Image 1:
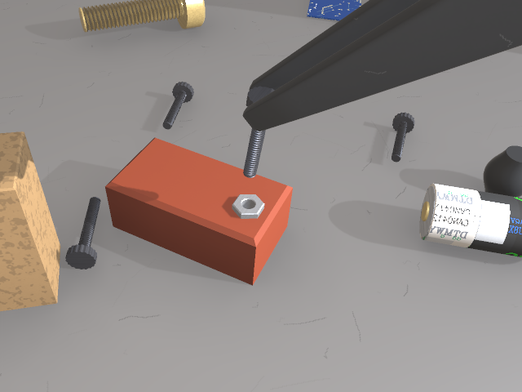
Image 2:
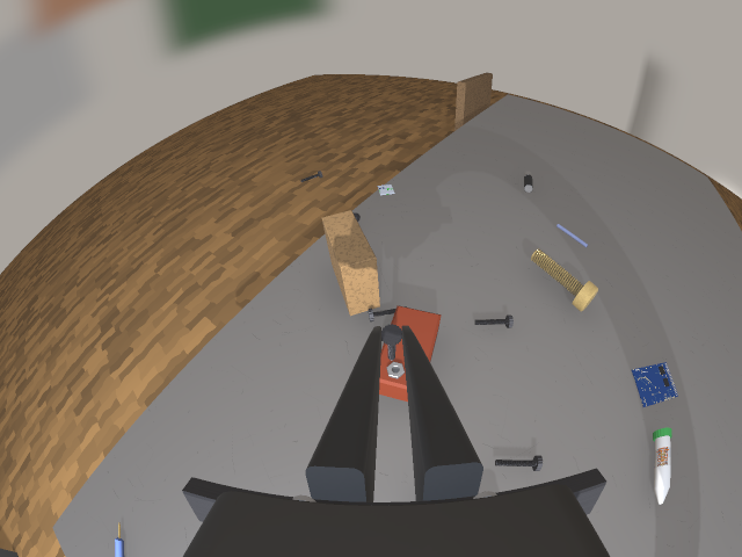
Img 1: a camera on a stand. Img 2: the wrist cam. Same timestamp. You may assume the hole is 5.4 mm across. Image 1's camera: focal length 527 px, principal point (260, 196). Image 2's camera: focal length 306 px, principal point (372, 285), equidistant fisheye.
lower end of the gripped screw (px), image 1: (249, 173)
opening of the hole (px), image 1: (248, 203)
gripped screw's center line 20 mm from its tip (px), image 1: (258, 131)
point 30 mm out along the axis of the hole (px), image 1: (252, 145)
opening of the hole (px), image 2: (395, 369)
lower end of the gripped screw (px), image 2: (391, 356)
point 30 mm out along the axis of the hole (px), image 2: (395, 348)
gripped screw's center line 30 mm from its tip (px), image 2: (391, 337)
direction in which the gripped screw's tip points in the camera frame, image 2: [0.05, 0.58, 0.81]
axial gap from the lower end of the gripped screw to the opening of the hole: 18.5 mm
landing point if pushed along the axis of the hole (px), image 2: (391, 369)
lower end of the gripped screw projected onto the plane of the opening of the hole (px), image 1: (247, 208)

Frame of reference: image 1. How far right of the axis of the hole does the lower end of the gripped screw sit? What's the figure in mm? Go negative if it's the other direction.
-0.4

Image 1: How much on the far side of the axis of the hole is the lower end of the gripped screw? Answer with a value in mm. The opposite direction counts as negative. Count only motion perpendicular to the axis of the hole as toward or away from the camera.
-2.6

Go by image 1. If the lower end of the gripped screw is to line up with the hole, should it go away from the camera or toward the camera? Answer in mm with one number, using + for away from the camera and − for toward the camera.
2.6

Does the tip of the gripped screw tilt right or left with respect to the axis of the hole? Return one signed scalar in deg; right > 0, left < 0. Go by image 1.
-6

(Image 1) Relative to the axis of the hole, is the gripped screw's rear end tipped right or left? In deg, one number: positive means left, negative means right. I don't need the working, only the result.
-6

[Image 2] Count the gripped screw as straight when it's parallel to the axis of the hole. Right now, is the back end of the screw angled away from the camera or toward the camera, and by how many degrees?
Toward the camera, 6 degrees
